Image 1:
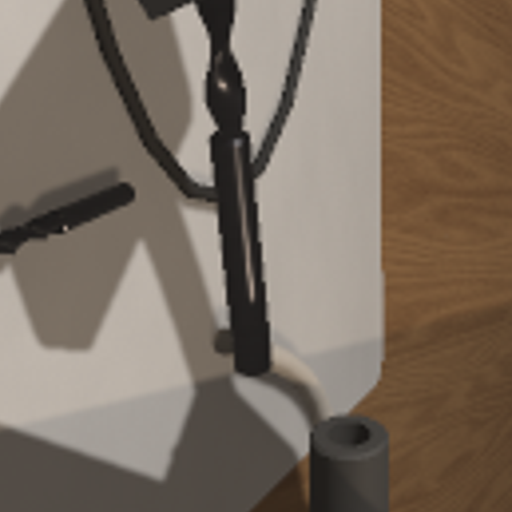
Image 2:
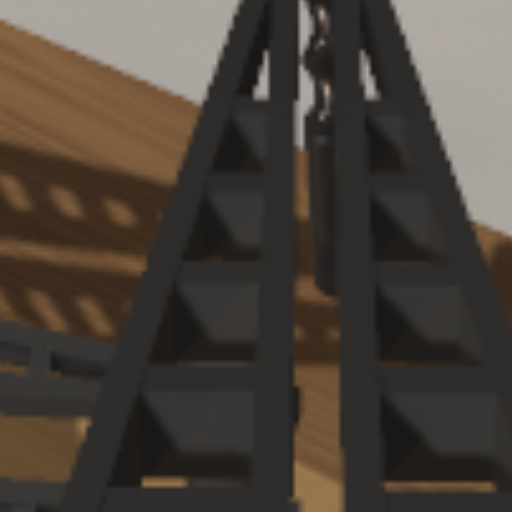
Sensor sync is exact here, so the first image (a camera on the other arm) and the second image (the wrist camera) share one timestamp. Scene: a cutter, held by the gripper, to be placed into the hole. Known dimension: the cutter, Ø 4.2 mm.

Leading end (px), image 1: (253, 368)
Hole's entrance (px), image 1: (349, 433)
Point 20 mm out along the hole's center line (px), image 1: (349, 255)
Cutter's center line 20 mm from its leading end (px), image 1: (236, 201)
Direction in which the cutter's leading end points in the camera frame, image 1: [0.06, 0.92, 0.39]
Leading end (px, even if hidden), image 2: (335, 279)
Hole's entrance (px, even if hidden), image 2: (217, 392)
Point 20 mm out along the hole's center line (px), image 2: (209, 297)
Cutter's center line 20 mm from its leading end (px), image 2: (329, 167)
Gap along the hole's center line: 1.0 mm
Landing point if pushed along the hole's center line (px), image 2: (335, 284)
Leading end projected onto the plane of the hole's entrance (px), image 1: (254, 376)
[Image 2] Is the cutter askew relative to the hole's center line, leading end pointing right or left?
Right
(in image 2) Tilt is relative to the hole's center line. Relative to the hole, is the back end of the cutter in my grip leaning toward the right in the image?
No
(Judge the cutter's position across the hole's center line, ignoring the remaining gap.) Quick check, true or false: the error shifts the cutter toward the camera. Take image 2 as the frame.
False
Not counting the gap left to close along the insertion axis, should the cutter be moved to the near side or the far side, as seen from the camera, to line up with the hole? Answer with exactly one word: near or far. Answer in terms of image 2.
near
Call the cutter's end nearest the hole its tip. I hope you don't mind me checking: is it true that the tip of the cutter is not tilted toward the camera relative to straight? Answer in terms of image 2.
No
